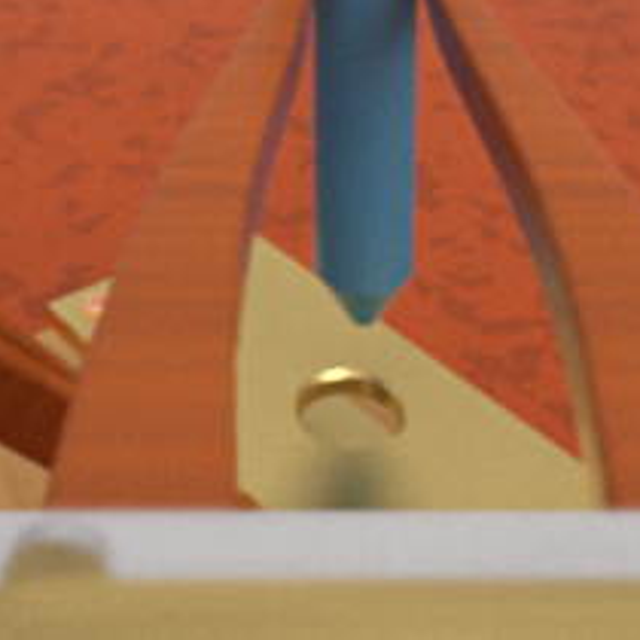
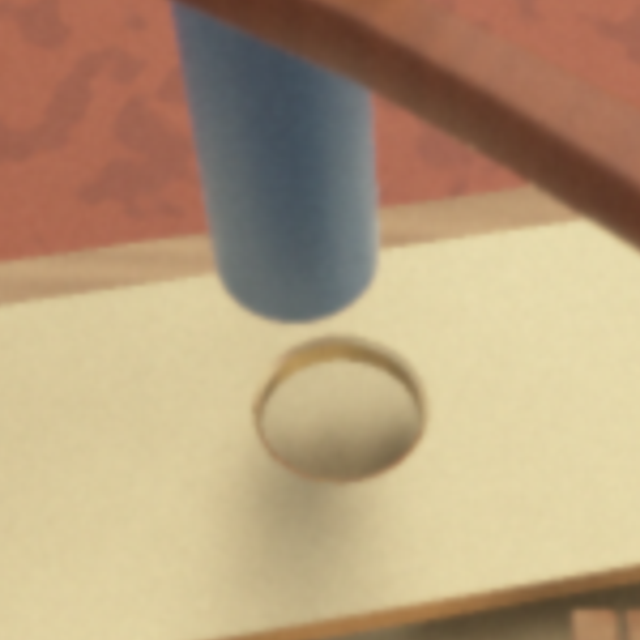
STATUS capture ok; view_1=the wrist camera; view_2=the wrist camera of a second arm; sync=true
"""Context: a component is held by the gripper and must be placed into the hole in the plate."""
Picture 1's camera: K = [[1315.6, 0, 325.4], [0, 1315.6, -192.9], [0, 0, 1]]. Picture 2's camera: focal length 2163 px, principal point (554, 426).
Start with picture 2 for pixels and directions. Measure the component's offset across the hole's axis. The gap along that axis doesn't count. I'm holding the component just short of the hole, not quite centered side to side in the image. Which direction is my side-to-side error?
Leftward.
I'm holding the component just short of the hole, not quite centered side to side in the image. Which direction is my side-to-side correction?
Rightward.
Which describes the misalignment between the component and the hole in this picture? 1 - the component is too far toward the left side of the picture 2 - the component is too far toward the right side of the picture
1
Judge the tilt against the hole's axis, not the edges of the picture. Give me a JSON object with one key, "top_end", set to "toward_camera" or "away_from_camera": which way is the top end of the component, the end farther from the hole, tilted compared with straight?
{"top_end": "toward_camera"}
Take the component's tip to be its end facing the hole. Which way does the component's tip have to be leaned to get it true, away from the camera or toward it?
Toward
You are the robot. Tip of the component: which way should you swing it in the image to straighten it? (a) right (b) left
b
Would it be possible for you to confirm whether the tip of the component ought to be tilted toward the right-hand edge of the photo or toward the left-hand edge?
It ought to be tilted toward the left-hand edge.
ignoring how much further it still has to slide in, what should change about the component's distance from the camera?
make it closer
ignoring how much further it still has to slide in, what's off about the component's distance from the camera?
it's too far
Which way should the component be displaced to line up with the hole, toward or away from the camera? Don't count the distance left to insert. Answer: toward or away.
toward
